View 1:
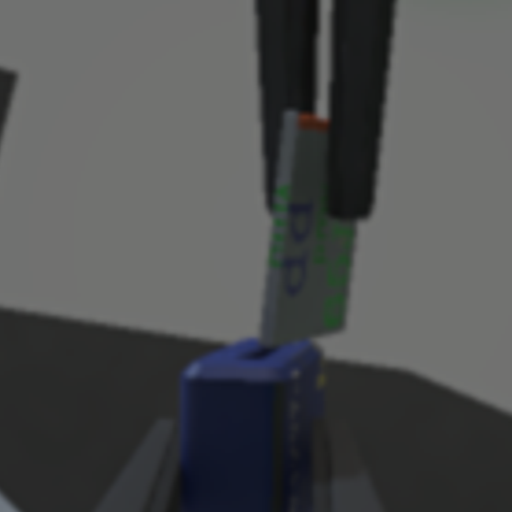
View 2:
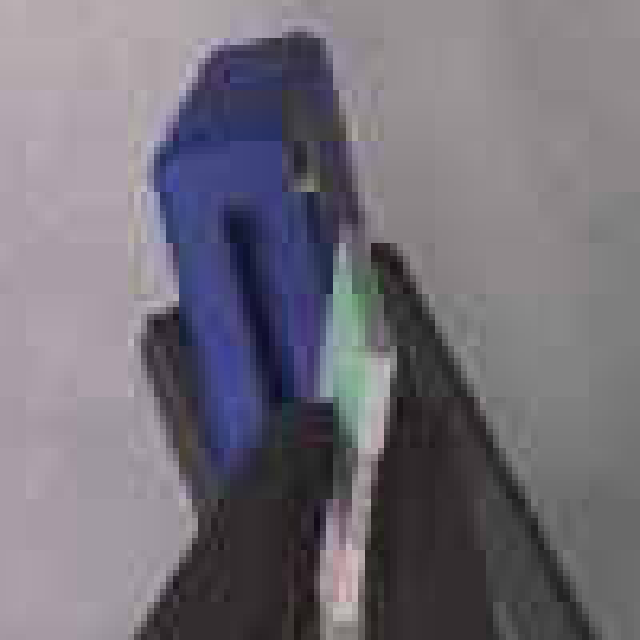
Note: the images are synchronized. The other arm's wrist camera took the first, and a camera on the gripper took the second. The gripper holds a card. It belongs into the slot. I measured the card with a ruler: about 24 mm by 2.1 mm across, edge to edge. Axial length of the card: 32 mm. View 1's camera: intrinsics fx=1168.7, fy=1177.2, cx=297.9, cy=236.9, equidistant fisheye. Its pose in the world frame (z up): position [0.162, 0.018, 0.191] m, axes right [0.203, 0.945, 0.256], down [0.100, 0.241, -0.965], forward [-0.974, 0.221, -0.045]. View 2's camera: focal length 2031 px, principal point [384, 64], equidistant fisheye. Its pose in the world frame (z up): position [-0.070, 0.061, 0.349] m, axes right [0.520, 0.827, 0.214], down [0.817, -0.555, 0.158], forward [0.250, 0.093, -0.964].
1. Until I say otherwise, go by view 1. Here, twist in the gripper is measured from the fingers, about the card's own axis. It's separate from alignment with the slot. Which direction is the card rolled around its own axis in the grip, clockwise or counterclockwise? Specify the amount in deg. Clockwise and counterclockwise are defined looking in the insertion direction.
Clockwise, 7°

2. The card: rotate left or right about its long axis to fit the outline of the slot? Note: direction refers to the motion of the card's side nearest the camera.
Right

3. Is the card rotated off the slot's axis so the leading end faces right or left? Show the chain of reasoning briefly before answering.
Leading end at [303, 338]
20 mm back along its center line: [320, 202]
If it were straight, that would be at [306, 201]
The difference has a component of 12.9 px right
At about 6.87 px/mm, that's 12.9 / 6.87 = 1.9 mm
Its rear end leans asin(1.9 / 20) = 5° that way, so its leading end points left
So: Left

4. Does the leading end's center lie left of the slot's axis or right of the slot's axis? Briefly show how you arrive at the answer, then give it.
Leading end at [303, 338], slot at [263, 350]
Gap along the axis ≈ 2.1 mm
Pushed straight in, it lands at [303, 353]
Its miss has a component of 40.7 px right
Scale that way ≈ 6.76 px/mm
Offset = 40.7 / 6.76 = 6.0 mm
So: Right

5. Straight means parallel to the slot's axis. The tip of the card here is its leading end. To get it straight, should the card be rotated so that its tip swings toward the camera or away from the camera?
Toward the camera

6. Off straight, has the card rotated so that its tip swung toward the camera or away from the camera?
Away from the camera

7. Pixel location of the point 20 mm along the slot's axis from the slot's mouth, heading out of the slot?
[265, 215]

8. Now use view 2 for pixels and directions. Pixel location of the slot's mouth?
[267, 334]

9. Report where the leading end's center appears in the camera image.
[335, 346]

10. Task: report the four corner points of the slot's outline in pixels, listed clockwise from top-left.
[224, 214], [254, 209], [309, 449], [280, 454]

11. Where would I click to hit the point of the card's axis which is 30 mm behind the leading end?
[361, 484]

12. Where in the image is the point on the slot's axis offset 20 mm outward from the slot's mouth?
[250, 410]

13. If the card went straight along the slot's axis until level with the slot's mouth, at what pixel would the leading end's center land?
[336, 338]

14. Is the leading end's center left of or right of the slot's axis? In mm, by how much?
Right, 6.5 mm

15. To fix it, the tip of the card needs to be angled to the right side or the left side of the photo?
It needs to be angled to the right side.
